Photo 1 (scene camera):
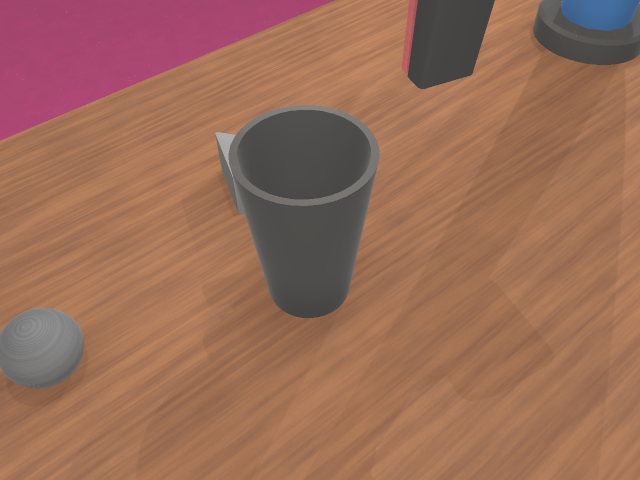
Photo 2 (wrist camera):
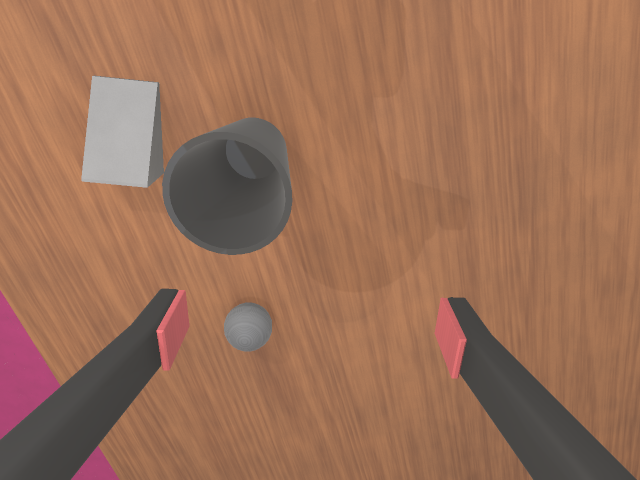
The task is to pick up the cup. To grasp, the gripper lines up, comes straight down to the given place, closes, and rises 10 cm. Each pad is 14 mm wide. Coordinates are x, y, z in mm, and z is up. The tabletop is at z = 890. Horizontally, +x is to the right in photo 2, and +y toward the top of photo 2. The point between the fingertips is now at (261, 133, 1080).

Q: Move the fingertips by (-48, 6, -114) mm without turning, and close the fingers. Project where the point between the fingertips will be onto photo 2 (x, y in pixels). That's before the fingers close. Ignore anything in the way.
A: (228, 181)

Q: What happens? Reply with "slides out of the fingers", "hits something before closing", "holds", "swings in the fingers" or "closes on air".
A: holds

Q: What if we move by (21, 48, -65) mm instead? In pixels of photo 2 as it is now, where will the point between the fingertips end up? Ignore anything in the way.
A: (367, 119)

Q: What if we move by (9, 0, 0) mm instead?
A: (343, 311)

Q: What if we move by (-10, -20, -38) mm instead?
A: (291, 300)

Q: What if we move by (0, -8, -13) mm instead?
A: (315, 310)

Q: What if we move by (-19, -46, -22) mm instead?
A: (266, 377)

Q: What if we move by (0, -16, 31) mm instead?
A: (311, 427)

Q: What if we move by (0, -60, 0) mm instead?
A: (314, 446)

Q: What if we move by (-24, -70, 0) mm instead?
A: (251, 464)
